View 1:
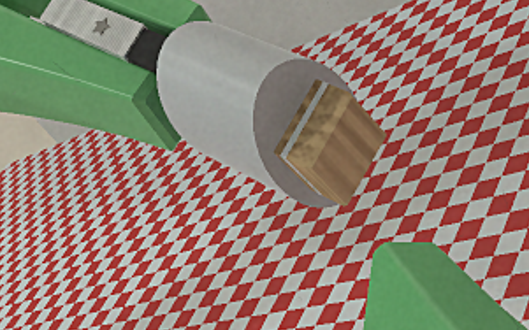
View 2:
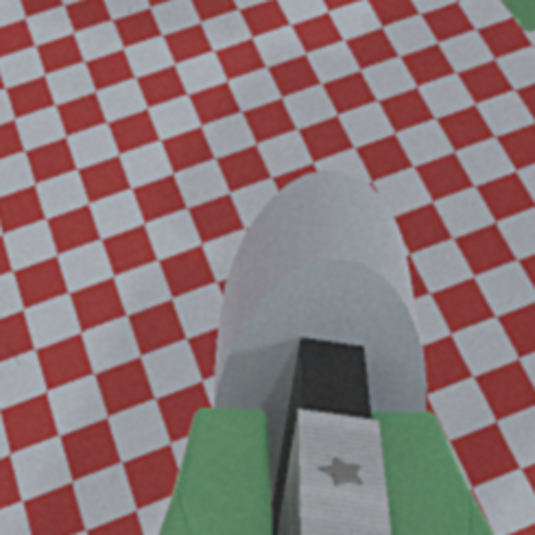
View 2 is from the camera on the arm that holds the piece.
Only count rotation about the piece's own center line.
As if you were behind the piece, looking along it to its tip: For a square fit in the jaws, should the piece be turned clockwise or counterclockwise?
Counterclockwise

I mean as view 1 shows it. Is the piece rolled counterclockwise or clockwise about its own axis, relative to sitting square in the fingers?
Counterclockwise

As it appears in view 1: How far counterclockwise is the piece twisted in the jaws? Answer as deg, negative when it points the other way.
7

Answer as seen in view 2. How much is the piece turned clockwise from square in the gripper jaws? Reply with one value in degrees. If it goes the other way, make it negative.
7
